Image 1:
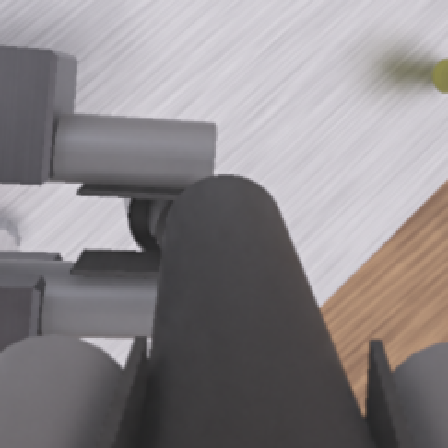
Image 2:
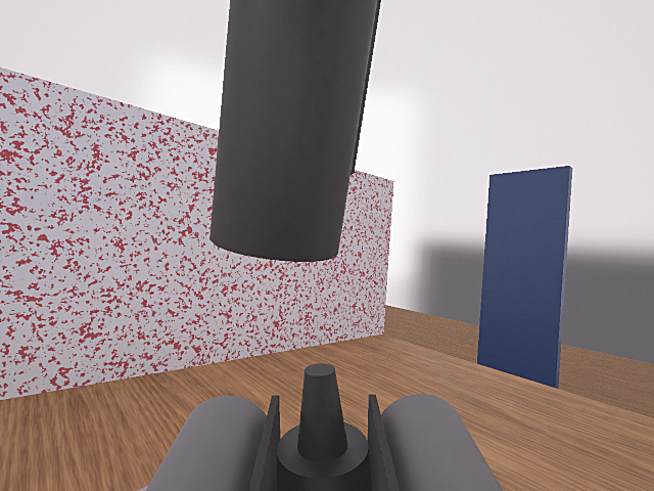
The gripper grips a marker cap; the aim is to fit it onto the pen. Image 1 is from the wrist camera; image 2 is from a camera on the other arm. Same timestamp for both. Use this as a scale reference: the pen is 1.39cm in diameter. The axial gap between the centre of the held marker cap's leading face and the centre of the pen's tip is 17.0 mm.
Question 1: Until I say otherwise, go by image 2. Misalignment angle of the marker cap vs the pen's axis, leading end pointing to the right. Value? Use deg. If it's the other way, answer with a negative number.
-10
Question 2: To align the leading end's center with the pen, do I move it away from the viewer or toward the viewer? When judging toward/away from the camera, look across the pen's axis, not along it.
Toward
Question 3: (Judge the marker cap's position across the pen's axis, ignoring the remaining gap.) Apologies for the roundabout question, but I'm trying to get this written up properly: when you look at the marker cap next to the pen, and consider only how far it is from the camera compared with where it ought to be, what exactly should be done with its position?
Move it closer to the camera
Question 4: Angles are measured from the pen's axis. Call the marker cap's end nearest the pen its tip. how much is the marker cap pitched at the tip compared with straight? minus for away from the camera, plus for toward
-8°
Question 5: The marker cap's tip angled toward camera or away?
away
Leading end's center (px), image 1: [224, 230]
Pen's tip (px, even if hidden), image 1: [197, 241]
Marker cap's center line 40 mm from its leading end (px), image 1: [249, 415]
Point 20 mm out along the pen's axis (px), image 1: [218, 273]
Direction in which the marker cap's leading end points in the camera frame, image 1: [-0.13, -0.16, 0.98]
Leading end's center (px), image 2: [275, 245]
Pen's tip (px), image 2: [319, 369]
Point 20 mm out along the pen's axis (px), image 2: [314, 222]
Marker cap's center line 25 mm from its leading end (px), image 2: [299, 48]
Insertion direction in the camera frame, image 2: [0.04, 1.00, 0.05]
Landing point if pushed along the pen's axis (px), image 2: [281, 368]
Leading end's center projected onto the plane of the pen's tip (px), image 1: [205, 210]
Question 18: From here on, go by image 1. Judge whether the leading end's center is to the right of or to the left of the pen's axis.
Right
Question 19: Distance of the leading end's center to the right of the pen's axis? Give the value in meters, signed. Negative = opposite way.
0.0014
